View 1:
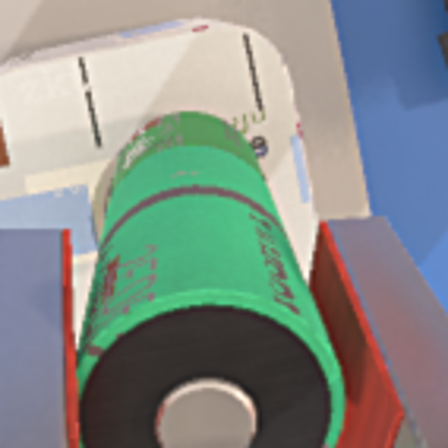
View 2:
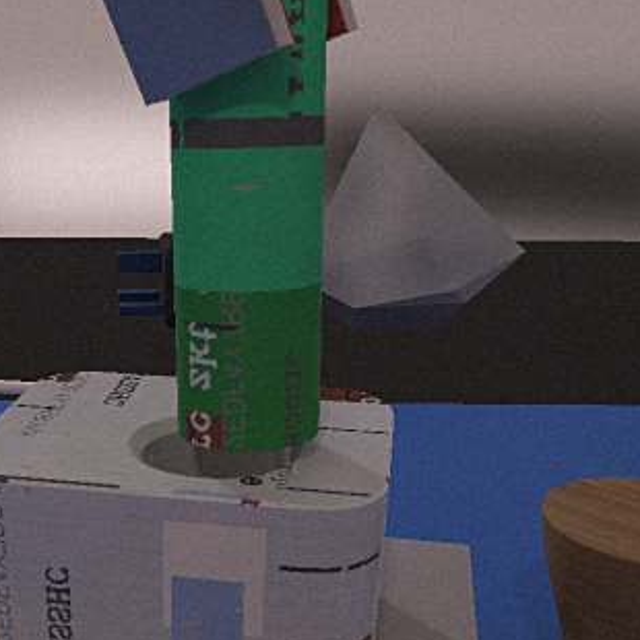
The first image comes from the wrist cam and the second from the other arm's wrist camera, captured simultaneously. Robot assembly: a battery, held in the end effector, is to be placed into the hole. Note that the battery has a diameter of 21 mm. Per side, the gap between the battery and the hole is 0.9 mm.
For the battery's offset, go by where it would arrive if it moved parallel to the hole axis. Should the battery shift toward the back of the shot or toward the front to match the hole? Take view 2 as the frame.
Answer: Toward the back
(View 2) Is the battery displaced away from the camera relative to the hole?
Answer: No
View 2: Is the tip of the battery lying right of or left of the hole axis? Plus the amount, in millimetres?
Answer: Right, 5 mm
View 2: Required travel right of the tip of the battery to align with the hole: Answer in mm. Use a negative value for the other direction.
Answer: -5
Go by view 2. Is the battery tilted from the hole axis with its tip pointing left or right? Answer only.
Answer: Right
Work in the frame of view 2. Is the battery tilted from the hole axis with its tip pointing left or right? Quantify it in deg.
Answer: Right, 2 deg
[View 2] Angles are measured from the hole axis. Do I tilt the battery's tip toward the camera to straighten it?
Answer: No.
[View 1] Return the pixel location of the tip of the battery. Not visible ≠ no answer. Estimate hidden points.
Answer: (187, 182)
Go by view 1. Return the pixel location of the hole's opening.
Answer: (181, 215)
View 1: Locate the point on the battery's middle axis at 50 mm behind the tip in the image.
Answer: (198, 318)
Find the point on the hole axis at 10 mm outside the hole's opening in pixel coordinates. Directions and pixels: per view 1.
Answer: (189, 231)
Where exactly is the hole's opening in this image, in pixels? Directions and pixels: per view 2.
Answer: (215, 443)
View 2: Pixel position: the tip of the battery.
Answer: (248, 432)
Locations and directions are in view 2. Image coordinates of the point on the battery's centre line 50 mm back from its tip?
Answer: (246, 70)
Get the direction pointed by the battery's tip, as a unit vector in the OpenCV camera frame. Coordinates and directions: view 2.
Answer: [0.02, 0.94, 0.34]
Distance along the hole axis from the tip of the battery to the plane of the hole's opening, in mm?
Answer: 3 mm
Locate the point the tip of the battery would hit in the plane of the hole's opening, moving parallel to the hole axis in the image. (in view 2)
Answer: (248, 449)
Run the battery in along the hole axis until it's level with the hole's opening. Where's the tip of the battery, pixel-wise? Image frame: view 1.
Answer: (185, 178)
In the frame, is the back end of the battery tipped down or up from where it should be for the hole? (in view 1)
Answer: down
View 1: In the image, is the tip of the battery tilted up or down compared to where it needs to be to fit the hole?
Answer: up
